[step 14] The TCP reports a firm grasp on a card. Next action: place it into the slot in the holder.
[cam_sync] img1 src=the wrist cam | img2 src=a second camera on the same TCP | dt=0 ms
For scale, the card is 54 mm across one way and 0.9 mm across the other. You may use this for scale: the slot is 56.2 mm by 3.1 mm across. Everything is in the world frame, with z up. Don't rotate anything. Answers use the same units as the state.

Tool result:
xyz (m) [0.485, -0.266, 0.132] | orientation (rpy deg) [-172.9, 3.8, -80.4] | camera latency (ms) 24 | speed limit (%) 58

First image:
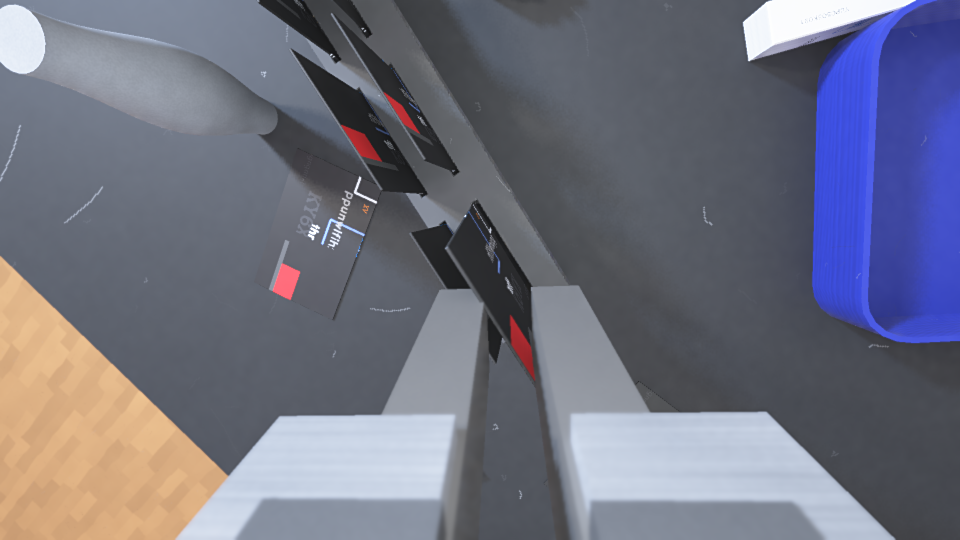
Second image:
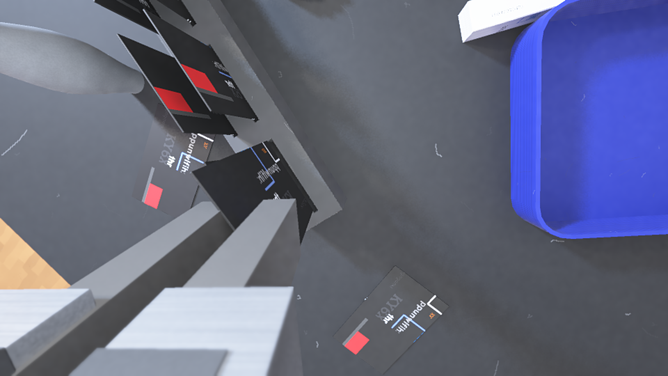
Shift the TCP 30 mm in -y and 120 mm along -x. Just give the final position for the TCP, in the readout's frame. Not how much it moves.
[0.365, -0.296, 0.132]
